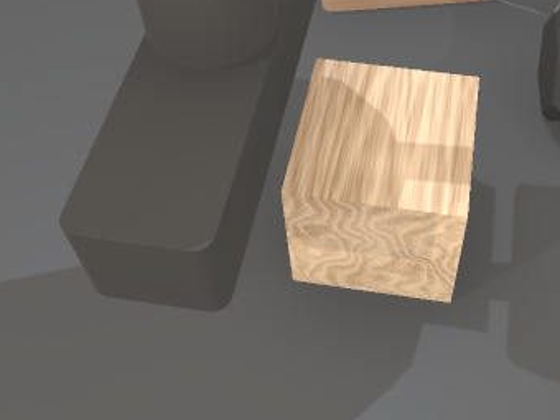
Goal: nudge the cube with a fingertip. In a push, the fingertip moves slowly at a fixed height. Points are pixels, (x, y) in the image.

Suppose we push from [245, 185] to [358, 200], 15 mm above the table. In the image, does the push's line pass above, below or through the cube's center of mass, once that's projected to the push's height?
Through it

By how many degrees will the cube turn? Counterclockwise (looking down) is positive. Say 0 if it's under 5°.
0
